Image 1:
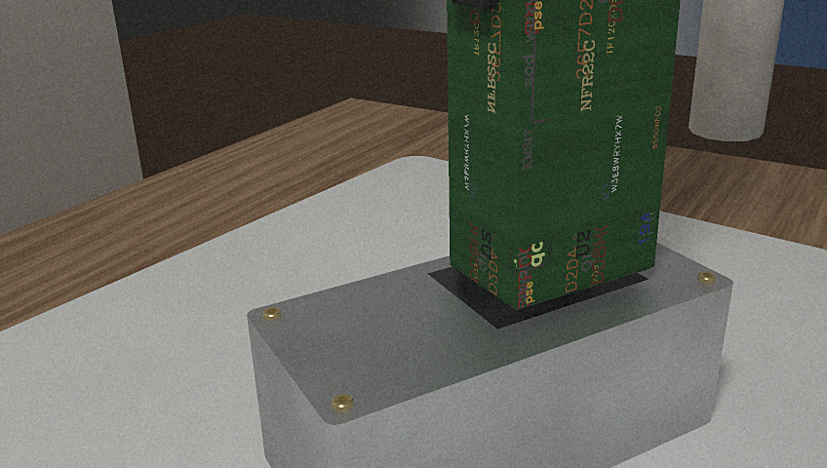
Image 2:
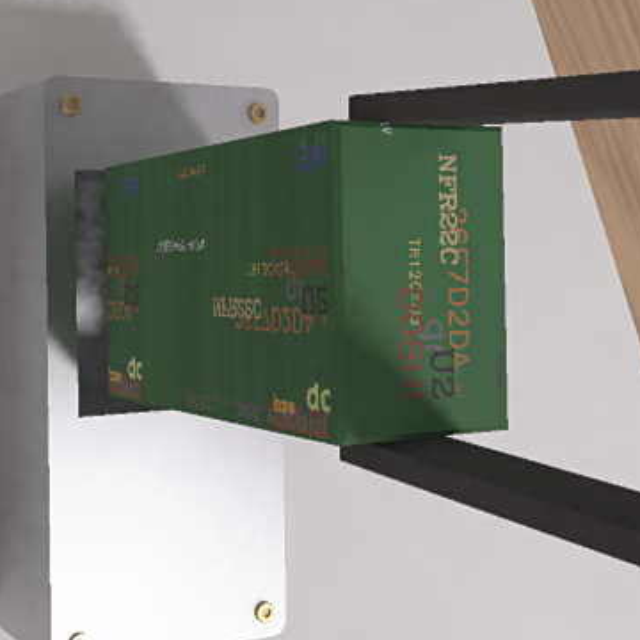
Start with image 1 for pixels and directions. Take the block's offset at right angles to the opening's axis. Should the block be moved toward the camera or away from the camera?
away from the camera
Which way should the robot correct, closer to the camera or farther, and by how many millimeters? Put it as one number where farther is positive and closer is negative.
+1 mm
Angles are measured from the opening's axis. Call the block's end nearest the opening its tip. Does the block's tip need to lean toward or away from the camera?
It needs to lean away from the camera.
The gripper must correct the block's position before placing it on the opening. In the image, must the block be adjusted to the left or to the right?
To the left
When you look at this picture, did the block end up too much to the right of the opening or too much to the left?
right
